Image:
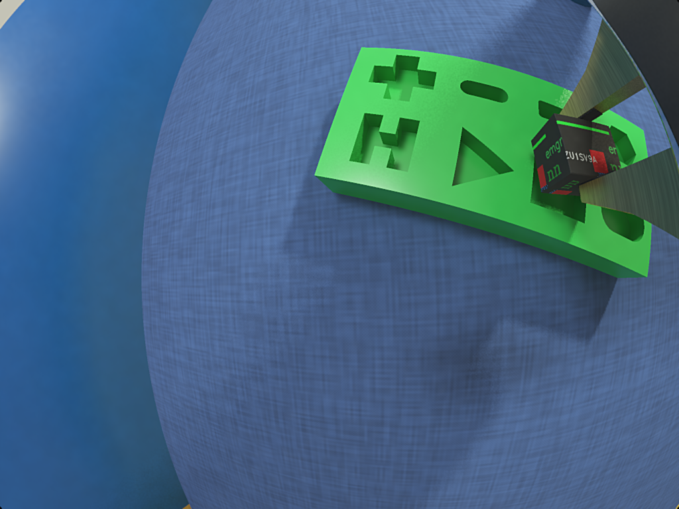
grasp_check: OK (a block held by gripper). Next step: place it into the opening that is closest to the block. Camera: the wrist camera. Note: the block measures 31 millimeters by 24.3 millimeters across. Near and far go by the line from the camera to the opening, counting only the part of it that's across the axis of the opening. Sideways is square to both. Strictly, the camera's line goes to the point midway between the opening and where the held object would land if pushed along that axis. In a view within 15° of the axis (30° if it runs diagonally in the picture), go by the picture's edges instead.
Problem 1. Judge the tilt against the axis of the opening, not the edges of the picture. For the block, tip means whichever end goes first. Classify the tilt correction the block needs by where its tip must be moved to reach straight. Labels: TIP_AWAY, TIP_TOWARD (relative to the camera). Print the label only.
TIP_AWAY
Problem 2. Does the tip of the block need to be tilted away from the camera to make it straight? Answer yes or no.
yes
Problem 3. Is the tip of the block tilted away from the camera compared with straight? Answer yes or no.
no
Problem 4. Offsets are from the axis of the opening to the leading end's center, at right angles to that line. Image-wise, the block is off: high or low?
High
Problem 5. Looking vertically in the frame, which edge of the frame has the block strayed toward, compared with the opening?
The top edge
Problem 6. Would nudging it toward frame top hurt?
Yes
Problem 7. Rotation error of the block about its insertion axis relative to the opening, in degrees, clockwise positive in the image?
-17
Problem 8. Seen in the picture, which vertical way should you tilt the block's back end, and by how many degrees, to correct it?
Up, 2°
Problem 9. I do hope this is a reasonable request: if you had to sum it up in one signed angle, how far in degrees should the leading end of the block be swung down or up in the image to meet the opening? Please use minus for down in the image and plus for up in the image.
-2°
